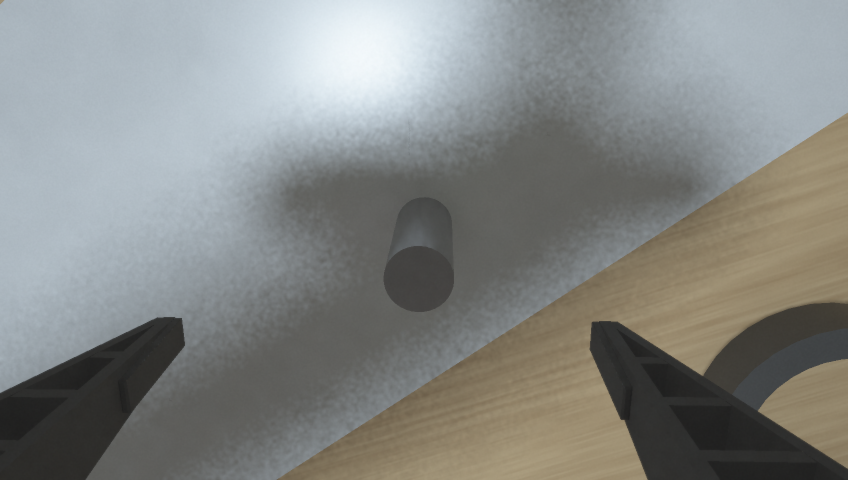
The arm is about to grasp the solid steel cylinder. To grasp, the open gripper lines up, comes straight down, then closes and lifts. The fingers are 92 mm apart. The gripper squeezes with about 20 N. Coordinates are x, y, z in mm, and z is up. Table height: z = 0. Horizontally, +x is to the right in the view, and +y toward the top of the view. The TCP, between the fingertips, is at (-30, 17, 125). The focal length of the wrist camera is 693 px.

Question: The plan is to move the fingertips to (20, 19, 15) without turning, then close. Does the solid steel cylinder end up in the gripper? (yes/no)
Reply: no

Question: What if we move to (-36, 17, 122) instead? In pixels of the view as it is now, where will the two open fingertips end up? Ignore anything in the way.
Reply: (163, 323) and (561, 327)

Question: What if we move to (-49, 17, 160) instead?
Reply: (10, 412) and (521, 419)
